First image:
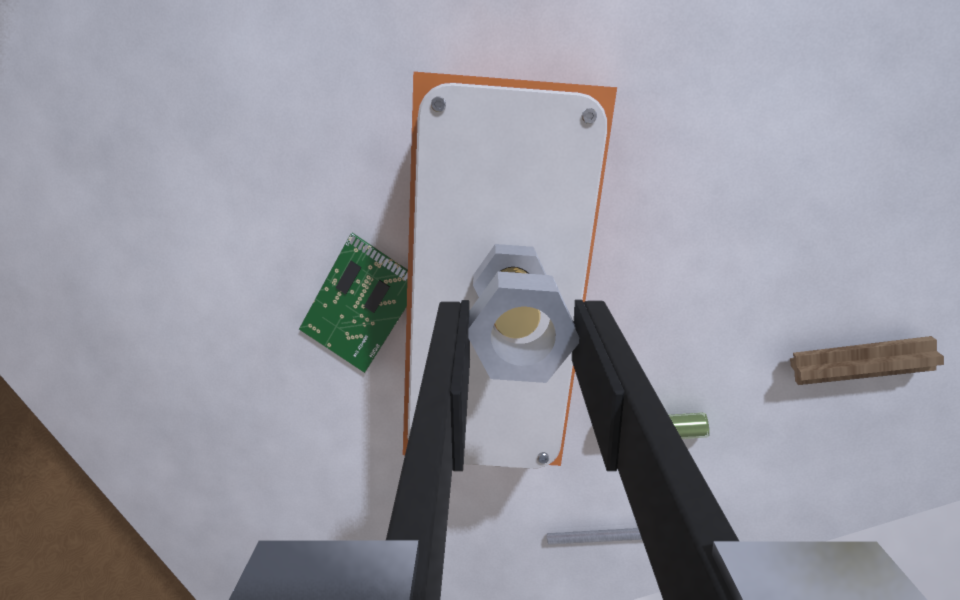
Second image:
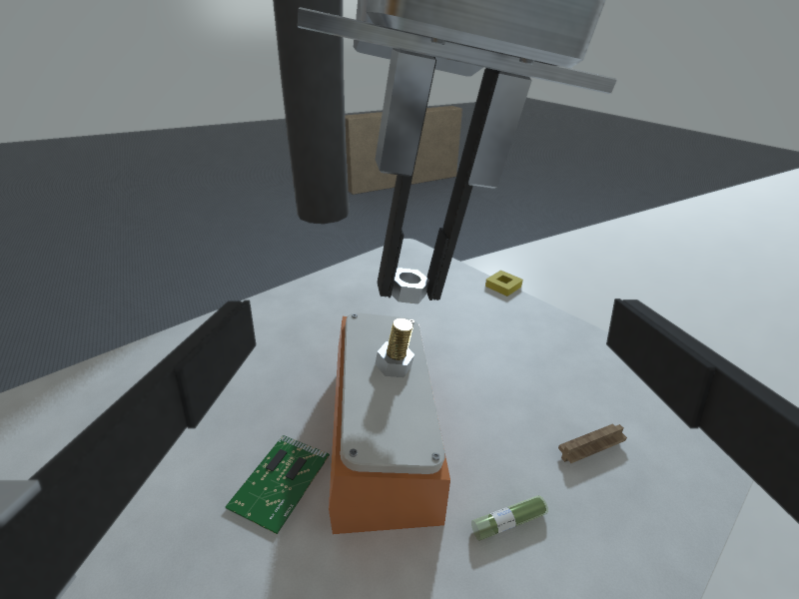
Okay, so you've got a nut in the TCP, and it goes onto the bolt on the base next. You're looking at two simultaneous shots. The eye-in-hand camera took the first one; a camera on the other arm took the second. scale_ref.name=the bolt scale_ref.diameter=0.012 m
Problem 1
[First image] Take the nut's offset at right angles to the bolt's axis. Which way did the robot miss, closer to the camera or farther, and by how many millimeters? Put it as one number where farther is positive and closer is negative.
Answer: -6.7 mm
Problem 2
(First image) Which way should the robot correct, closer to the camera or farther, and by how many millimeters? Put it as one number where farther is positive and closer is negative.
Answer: +6.7 mm
